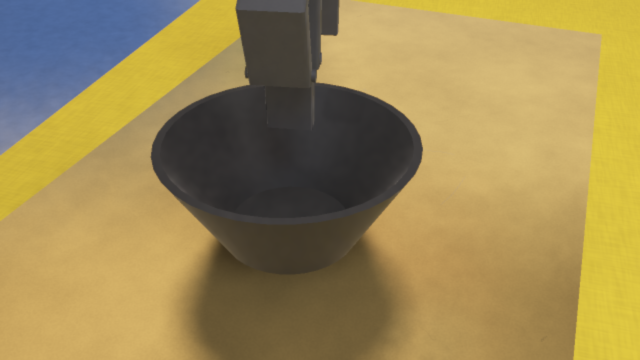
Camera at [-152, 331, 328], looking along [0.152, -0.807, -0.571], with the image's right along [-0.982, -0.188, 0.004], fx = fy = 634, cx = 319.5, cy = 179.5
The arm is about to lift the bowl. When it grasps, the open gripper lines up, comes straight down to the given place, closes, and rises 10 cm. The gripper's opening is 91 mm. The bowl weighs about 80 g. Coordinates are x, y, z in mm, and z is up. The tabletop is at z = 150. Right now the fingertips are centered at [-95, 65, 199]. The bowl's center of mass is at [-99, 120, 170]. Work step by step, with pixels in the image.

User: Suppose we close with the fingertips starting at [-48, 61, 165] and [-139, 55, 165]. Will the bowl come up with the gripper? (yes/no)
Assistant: Open fingertips: [219, 122] and [396, 134]
Their height above the table: 15 mm
Way in: clear.
The fingers overlap it by 30 mm from their tips.
They only catch its edge, so the first finger pushes it aside.
Answer: no
